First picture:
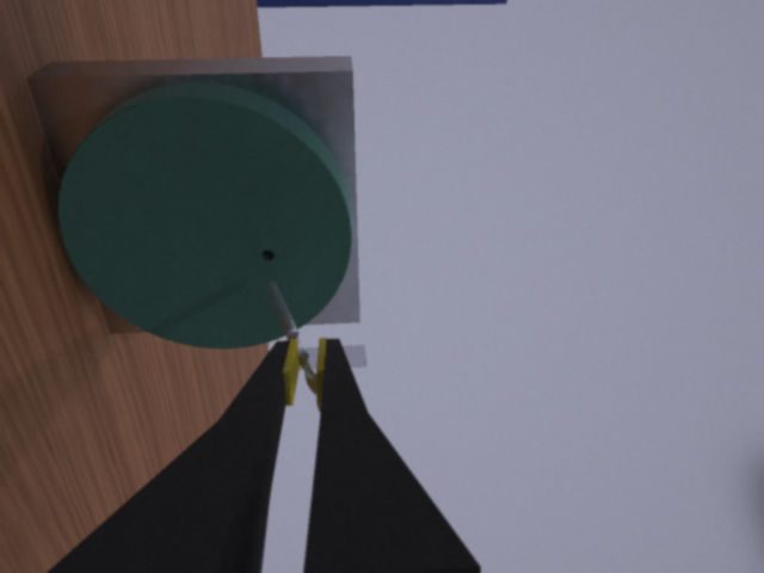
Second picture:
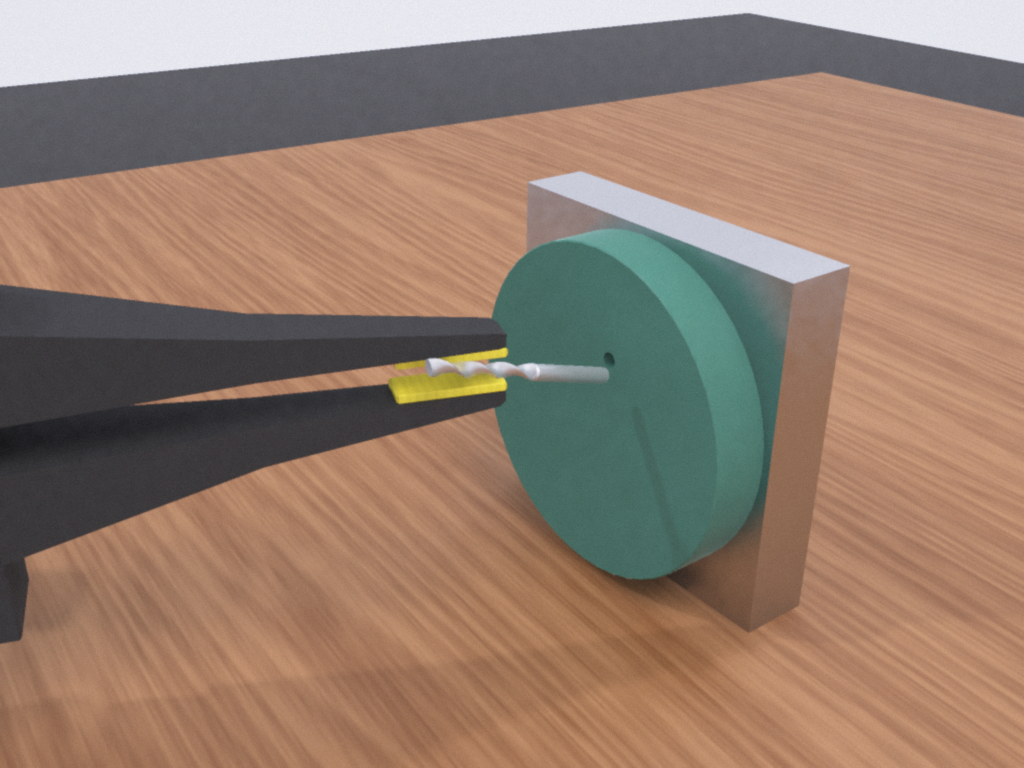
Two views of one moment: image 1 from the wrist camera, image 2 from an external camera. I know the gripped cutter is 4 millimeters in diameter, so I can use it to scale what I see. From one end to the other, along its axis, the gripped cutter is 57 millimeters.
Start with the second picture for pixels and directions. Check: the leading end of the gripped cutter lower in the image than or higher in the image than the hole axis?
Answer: Lower
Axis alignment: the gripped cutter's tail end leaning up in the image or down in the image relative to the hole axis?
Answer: Up
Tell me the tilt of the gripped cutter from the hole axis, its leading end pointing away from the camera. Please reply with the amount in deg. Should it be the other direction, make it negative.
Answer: 15
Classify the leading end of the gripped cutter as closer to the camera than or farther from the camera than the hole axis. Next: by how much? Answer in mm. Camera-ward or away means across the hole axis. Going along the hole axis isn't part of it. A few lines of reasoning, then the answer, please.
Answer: The second picture: leading end at [603, 375], hole at [609, 360]
The first picture: leading end at [270, 285], hole at [268, 255]
Let g be the gap along the axis, d the offset away from the second picture's camera, and s the offset downward in the second picture
s ≈ 3.2 mm
In the second picture it looks 2.4 mm out along the axis: 0.79 g + 0.61 d = 2.4
In the first picture it looks 9.7 mm out along the axis: 0.52 g - 0.58 d + 0.62 s = 9.7
Solving: g = 7.9 mm, d = -6.3 mm
Final answer: Closer, 6.3 mm
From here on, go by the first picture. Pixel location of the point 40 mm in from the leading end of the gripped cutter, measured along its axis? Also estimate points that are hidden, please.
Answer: [307, 367]
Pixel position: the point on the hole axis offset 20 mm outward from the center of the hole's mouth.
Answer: [262, 288]
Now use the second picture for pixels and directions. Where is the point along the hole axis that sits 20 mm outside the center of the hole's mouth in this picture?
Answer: [547, 380]
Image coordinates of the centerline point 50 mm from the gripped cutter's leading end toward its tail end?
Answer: [454, 368]
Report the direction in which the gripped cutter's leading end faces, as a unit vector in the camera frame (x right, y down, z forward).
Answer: [0.70, 0.02, 0.72]
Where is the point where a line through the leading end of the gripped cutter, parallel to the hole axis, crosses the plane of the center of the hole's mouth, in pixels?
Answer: [627, 367]
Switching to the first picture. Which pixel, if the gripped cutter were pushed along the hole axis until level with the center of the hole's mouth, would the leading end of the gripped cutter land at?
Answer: [272, 272]
